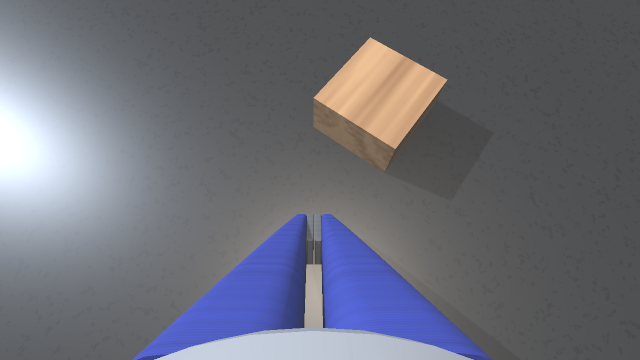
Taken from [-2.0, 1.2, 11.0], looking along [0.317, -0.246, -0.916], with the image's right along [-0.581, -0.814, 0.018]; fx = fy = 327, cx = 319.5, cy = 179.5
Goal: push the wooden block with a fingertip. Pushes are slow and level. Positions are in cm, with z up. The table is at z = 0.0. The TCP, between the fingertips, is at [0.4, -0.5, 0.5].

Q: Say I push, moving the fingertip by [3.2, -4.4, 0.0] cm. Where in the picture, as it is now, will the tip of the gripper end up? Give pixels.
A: [360, 98]

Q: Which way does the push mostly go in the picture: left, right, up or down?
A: up

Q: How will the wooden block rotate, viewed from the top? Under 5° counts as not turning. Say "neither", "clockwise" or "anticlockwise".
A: clockwise
